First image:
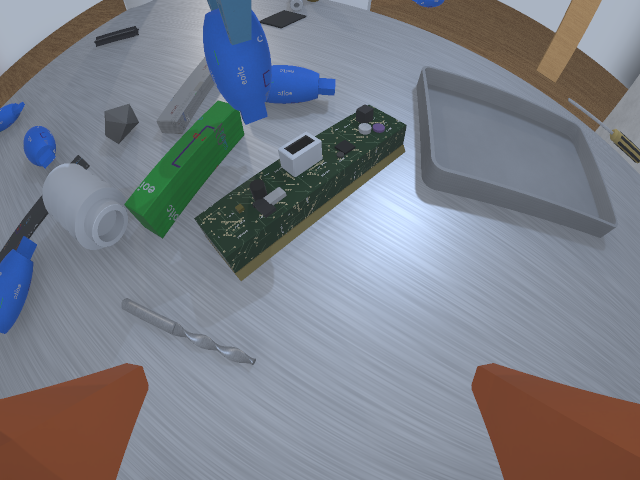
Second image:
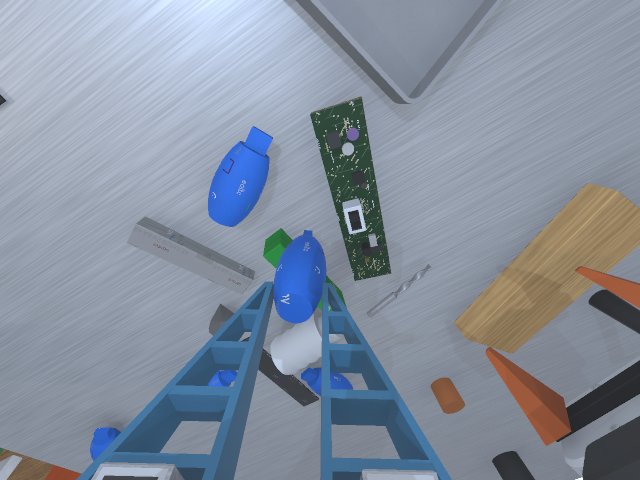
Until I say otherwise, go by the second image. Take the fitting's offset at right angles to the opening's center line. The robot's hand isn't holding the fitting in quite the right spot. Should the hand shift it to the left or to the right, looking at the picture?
It should shift it to the right.
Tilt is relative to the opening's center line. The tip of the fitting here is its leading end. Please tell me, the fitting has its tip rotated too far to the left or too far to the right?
Too far to the right.
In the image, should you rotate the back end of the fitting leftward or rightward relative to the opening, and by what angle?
Rightward, 3°
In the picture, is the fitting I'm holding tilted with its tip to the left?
No
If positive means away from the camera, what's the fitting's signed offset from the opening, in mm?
+10 mm
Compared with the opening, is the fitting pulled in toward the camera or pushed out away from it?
Pushed out
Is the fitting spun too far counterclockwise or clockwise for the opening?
Clockwise
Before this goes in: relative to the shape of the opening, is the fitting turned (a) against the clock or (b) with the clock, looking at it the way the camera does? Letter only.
b
